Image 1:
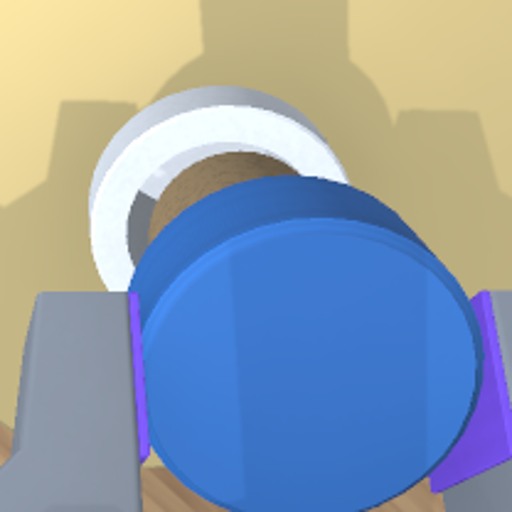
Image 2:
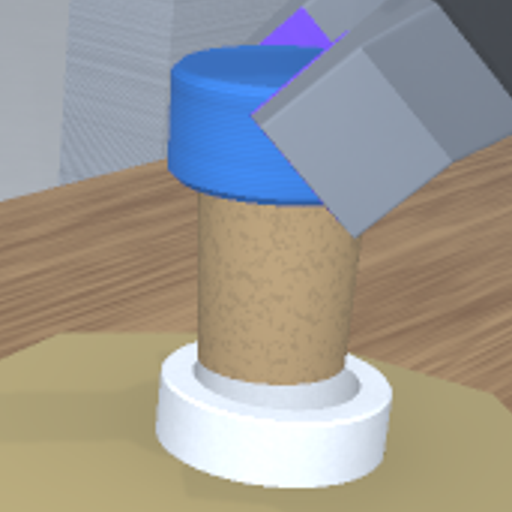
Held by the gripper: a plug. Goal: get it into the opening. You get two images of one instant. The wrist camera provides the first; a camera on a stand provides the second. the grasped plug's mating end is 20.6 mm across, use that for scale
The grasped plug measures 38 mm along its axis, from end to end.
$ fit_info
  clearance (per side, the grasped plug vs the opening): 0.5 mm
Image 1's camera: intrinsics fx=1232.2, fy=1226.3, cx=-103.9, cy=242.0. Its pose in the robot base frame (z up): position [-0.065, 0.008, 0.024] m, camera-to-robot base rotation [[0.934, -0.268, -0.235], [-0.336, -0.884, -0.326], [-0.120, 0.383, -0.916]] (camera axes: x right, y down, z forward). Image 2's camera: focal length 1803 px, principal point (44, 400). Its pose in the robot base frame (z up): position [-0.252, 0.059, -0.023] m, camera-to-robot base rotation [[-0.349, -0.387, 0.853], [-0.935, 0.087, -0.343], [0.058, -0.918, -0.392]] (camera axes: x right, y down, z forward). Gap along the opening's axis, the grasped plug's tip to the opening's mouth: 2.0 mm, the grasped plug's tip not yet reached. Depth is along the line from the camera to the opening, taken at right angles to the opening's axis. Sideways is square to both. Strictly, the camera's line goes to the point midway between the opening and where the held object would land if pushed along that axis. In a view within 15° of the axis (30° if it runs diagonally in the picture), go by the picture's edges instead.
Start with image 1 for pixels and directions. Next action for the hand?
Tilt the plug's tail end 2° to the left, pivoting on its tip. Move the plug 1.3 mm to the left. Then slide it straight in.
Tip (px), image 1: (234, 232)
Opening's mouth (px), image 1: (221, 231)
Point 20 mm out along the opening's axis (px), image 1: (246, 306)
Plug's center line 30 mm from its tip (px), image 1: (289, 344)
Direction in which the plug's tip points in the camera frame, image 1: [0.09, -0.35, 0.93]
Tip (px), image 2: (271, 358)
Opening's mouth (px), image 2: (276, 376)
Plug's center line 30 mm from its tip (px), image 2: (286, 127)
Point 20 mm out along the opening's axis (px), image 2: (293, 227)
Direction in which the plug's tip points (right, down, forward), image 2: [-0.02, 0.93, 0.37]
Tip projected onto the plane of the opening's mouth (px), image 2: (269, 373)
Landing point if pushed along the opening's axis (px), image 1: (232, 225)

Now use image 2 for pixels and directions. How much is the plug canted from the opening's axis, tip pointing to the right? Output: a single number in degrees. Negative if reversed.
3

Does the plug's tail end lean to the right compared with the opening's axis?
No
